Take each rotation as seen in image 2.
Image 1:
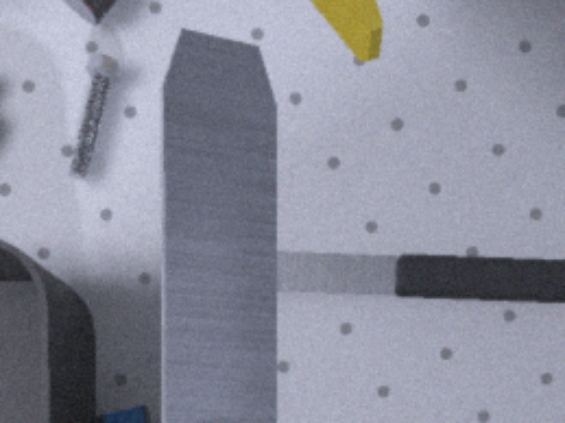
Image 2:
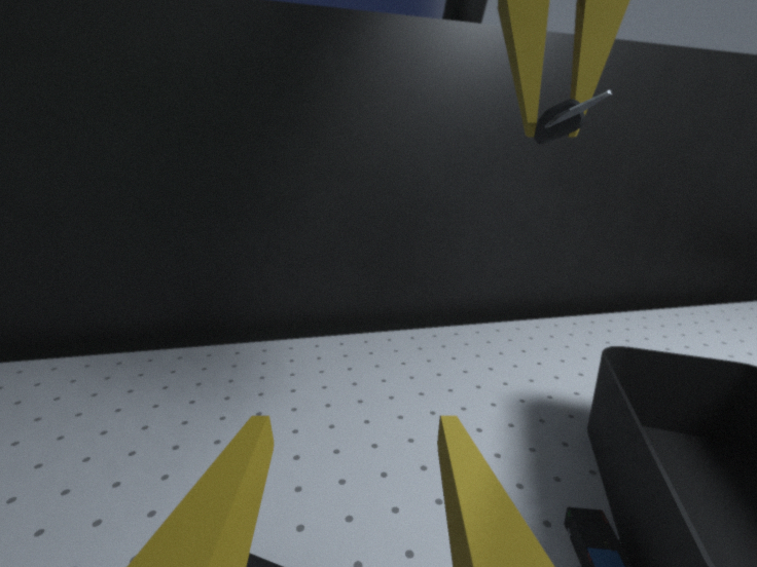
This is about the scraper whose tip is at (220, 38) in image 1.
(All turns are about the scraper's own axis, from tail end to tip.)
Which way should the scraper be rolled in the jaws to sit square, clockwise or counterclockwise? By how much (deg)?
Clockwise, 26°

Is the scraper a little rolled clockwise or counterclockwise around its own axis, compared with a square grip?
Counterclockwise
